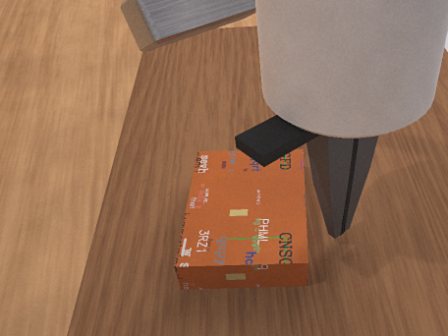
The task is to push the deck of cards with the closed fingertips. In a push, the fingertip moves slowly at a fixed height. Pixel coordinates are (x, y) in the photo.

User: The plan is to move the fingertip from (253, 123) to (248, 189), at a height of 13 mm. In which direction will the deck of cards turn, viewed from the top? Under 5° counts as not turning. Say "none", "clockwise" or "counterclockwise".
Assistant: none

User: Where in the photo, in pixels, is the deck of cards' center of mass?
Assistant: (247, 212)

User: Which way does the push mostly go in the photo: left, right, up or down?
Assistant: down
